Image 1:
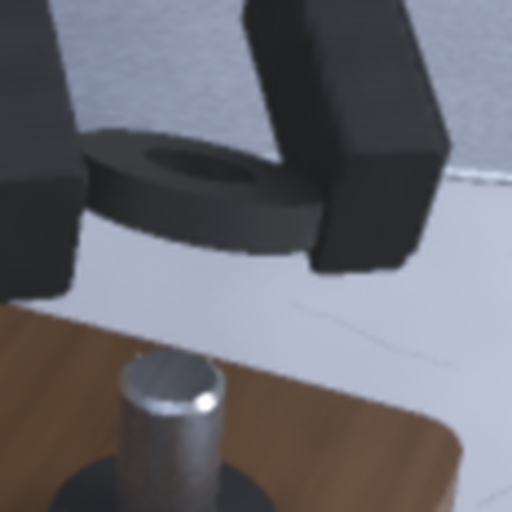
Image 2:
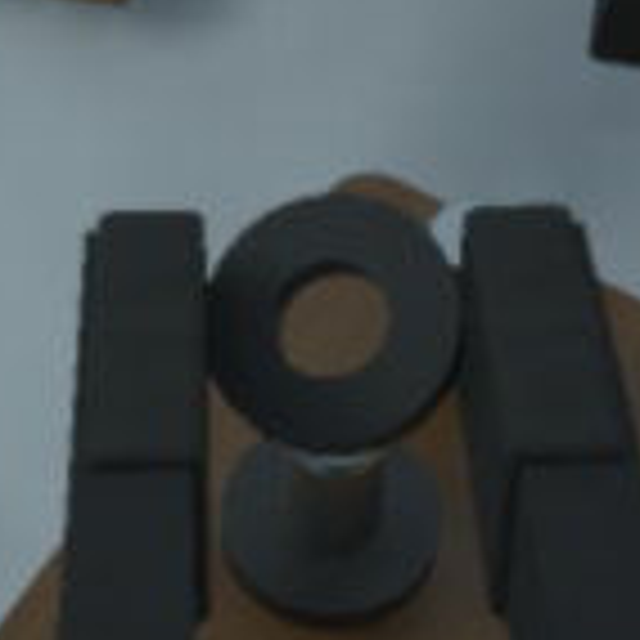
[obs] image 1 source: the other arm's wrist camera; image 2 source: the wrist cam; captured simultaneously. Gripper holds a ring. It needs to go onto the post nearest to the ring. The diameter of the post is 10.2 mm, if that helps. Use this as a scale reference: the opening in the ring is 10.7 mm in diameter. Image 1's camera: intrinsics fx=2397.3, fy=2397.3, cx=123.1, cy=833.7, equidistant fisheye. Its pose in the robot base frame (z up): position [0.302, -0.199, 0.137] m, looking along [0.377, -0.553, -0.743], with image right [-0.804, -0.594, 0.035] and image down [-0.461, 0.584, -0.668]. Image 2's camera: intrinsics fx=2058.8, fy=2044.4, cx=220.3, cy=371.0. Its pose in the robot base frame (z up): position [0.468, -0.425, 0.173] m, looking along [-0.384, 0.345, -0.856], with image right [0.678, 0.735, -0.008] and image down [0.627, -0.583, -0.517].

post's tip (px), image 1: (173, 375)
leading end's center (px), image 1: (189, 215)
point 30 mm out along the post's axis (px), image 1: (189, 104)
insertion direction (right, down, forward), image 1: [-0.03, 0.67, 0.74]
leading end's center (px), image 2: (338, 331)
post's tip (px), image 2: (338, 427)
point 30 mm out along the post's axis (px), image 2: (352, 253)
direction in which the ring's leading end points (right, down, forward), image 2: [0.24, 0.24, 0.94]
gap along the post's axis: 18.0 mm
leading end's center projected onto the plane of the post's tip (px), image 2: (331, 430)
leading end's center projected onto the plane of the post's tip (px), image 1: (179, 372)

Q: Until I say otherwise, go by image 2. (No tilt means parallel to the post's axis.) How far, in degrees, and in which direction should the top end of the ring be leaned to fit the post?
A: 12° to the right

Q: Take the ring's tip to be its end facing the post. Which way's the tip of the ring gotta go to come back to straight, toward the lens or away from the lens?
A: Toward

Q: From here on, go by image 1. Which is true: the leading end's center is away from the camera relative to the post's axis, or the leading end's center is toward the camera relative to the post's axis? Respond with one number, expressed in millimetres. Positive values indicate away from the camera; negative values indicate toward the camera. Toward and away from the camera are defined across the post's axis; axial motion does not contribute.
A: 0.5

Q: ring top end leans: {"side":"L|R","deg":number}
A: {"side":"R","deg":9}

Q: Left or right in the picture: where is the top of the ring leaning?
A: Right
